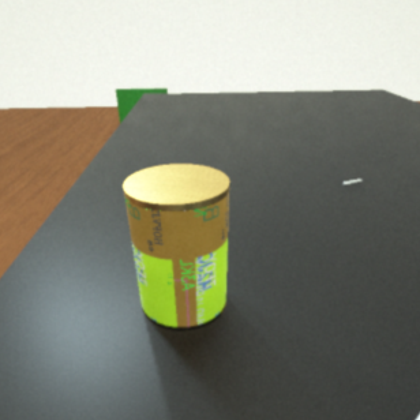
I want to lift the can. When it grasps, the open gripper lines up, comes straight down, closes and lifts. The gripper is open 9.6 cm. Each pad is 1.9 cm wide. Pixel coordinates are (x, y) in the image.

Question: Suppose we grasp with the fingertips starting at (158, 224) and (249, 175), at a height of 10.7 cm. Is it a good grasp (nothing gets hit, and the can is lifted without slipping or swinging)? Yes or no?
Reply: No
